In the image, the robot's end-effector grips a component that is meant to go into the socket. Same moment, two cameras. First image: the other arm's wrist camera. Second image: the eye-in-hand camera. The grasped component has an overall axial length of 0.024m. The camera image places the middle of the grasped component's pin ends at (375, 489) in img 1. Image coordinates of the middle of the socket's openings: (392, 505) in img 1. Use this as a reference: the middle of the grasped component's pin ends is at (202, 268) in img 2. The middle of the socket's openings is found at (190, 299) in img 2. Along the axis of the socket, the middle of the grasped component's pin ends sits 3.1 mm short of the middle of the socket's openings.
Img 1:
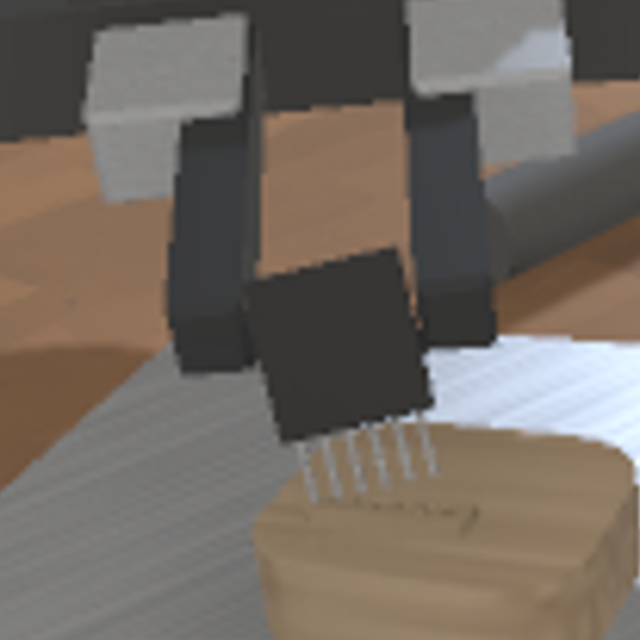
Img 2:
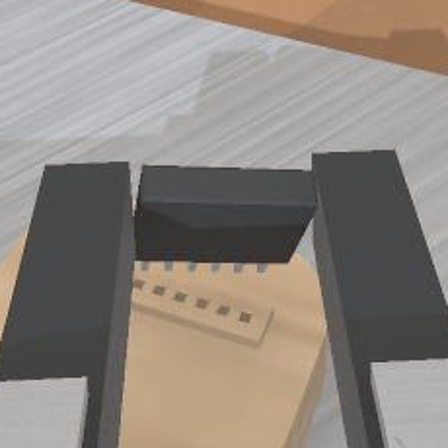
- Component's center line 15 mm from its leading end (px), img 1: (339, 347)
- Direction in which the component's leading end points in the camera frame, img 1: [0.22, 0.97, 0.12]
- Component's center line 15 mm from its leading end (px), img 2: (219, 218)
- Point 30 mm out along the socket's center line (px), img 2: (176, 103)
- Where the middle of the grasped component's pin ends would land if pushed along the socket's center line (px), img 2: (203, 285)
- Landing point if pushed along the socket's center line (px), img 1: (378, 515)

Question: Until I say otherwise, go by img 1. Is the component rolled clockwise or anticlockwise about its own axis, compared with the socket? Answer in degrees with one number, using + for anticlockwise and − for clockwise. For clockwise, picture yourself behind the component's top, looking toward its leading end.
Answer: 23.3

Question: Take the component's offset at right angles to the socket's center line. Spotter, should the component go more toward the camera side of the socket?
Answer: No

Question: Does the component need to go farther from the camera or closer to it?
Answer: Farther from the camera, by 2 mm.

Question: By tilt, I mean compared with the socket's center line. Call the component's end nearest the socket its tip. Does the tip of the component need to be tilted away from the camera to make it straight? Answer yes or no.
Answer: yes

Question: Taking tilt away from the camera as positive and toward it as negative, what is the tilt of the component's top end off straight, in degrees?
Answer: +19.8°

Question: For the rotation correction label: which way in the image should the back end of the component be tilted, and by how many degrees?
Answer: Right, 6.5°

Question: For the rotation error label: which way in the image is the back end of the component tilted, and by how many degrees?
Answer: Left, 6.5°

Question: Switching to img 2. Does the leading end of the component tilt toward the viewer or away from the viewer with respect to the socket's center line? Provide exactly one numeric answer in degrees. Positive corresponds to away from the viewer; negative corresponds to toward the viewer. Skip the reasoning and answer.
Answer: 19.6

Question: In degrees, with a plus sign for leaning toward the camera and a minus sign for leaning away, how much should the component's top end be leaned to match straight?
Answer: -19.6°

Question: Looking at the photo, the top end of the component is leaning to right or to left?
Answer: right

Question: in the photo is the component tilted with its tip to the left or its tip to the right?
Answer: left
